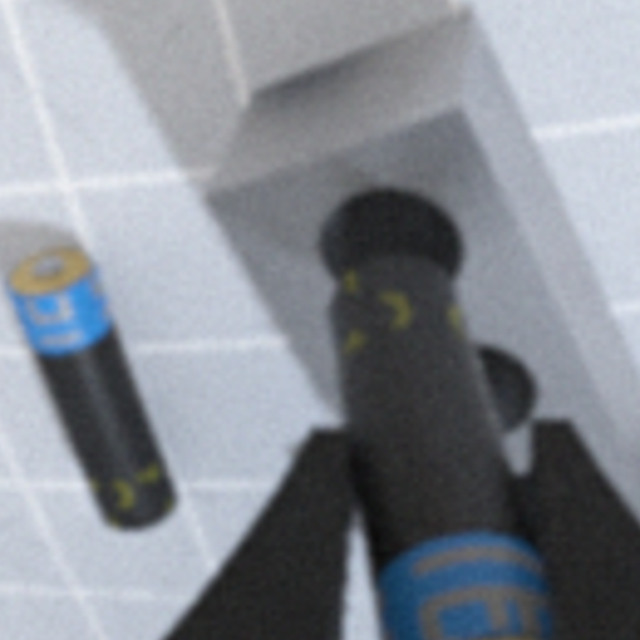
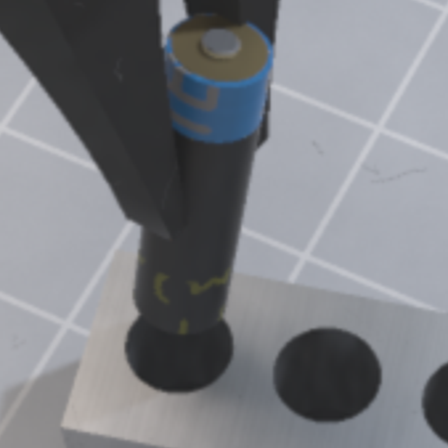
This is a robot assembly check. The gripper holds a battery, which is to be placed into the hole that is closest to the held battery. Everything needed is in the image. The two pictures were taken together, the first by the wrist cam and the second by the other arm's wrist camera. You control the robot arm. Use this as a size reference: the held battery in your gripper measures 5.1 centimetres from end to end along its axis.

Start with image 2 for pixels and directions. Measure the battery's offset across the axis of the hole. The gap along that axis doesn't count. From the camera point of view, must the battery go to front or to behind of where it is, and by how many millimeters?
To front, 1.3 mm
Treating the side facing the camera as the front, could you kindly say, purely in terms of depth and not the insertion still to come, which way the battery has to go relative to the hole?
Toward the front
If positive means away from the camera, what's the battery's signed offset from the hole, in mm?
+1.3 mm
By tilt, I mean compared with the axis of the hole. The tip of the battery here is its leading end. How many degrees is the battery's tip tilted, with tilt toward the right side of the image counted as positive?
-10°
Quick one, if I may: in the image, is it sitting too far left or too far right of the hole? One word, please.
right
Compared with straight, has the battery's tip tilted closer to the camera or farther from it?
Closer to the camera.
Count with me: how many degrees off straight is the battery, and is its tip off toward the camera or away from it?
10 degrees, toward the camera.
